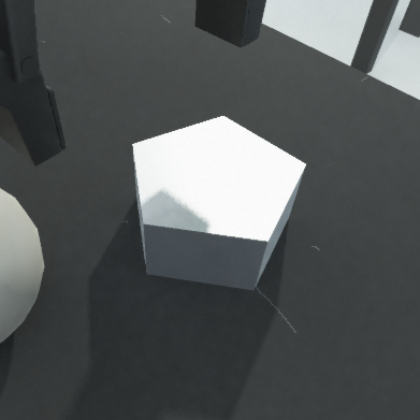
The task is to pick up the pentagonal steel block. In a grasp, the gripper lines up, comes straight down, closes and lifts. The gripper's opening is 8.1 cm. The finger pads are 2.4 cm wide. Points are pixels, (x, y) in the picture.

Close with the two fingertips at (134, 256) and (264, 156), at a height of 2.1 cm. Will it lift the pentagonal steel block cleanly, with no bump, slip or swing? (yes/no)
yes
